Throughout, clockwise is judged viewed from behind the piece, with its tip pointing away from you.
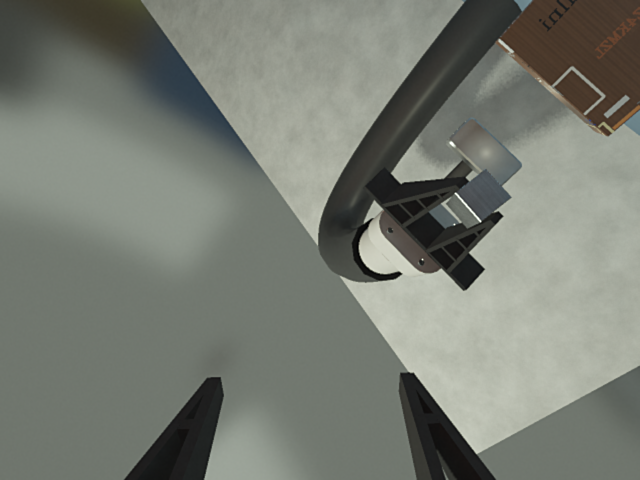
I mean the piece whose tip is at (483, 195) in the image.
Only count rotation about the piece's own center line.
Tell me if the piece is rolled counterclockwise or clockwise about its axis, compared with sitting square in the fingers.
Counterclockwise

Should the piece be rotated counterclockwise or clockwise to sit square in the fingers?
Clockwise

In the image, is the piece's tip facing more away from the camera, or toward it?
Toward
